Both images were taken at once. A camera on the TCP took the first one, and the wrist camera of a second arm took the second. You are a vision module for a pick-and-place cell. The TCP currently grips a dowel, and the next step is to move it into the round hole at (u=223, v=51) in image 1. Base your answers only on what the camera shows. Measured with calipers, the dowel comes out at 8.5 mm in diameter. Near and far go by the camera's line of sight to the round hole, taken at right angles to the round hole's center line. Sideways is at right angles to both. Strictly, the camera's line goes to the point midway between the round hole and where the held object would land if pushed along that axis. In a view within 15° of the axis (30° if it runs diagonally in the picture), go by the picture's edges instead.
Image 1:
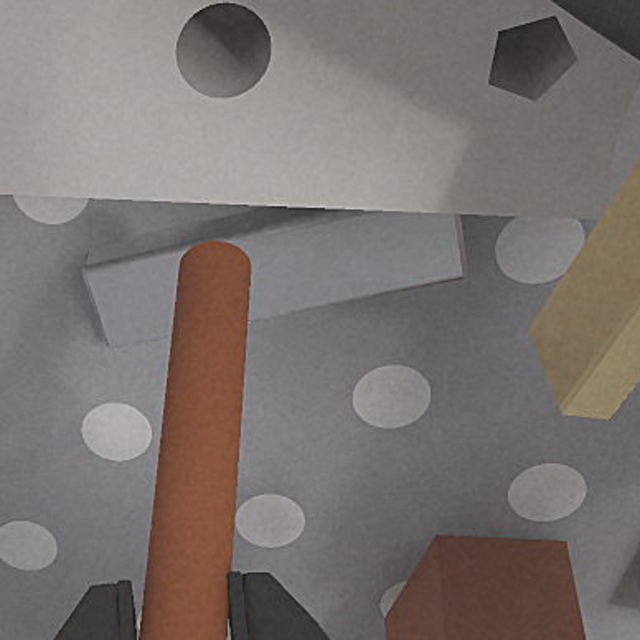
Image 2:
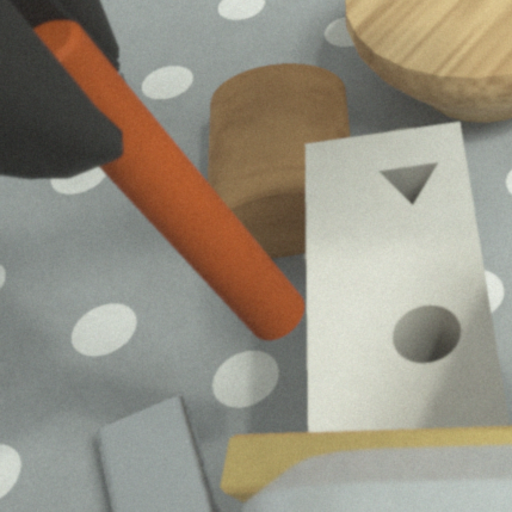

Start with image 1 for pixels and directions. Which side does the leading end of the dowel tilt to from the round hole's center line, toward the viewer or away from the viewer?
Toward
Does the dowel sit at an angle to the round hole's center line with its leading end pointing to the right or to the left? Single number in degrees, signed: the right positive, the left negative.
-2
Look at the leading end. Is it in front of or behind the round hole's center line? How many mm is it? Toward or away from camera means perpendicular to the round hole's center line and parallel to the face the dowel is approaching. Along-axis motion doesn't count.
20 mm behind
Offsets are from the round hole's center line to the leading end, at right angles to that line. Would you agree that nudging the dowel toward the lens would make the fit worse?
No
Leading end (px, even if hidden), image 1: [215, 264]
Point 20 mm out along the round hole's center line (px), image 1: [211, 122]
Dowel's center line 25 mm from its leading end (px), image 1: [201, 424]
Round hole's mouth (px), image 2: [426, 333]
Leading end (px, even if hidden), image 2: [279, 317]
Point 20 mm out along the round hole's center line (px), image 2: [412, 254]
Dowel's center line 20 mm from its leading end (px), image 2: [213, 241]
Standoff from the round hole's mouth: 12 mm
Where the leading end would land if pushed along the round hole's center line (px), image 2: [295, 362]
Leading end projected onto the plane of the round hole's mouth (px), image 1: [221, 217]
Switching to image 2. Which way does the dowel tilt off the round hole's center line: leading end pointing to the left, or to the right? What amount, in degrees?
14° right
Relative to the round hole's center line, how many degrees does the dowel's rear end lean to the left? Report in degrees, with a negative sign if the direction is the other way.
+14
